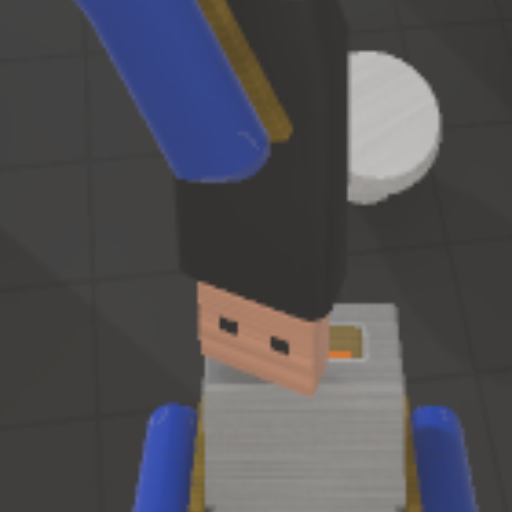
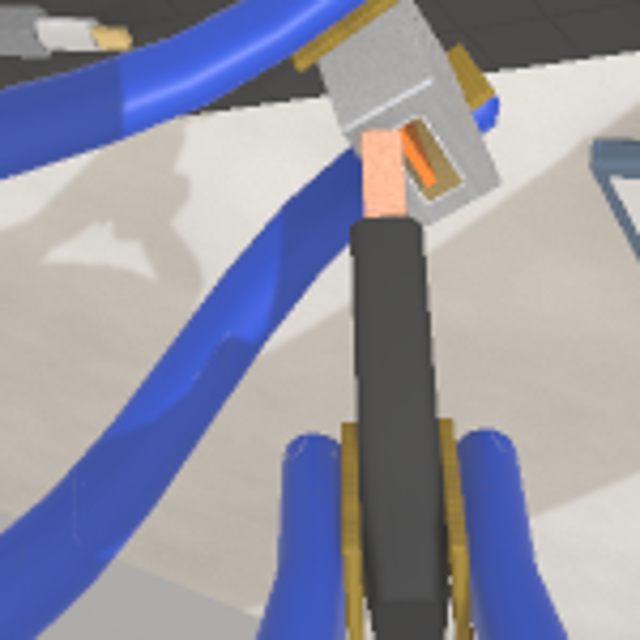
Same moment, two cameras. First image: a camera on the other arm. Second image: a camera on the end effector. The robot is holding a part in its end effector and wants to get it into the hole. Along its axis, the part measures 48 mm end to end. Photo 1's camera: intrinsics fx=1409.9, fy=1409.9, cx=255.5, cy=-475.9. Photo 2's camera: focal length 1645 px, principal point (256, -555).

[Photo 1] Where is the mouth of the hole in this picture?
(303, 342)
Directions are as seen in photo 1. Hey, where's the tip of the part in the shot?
(264, 357)
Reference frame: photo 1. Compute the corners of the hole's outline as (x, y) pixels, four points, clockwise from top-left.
(243, 326), (362, 326), (364, 359), (242, 359)
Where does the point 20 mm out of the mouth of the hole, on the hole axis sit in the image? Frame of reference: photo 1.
(300, 160)
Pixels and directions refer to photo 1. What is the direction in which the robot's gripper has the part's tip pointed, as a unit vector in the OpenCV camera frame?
[0.02, 0.93, 0.38]
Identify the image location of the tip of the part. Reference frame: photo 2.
(383, 166)
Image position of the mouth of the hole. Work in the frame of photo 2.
(424, 159)
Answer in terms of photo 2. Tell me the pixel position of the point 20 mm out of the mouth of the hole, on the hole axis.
(480, 305)
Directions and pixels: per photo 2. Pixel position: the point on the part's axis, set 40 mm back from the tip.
(404, 541)
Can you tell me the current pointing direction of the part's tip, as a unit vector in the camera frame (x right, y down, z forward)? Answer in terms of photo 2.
[0.02, -0.46, 0.89]
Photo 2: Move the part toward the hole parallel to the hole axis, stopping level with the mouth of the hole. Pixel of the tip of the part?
(379, 156)
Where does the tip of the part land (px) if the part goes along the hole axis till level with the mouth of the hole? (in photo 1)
(264, 371)
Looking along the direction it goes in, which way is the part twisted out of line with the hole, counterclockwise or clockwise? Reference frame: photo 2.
It's twisted 23° clockwise out of line.
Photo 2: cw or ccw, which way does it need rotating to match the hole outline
ccw
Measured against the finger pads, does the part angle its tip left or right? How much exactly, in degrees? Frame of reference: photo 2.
0°
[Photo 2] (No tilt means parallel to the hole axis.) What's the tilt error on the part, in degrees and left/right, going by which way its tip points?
14° right
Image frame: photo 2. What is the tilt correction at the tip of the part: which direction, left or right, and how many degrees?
Left, 14°
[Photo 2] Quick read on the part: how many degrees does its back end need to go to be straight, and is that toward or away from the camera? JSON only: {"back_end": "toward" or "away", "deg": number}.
{"back_end": "toward", "deg": 3}
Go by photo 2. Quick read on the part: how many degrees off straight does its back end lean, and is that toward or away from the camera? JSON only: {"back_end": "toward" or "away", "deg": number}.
{"back_end": "away", "deg": 3}
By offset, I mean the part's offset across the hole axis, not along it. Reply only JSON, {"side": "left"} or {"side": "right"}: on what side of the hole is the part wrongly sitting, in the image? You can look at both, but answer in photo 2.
{"side": "left"}
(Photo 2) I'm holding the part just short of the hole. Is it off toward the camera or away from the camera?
It's off toward the camera.
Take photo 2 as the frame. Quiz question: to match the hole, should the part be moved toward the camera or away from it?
Away from it
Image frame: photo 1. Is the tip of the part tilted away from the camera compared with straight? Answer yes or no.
yes
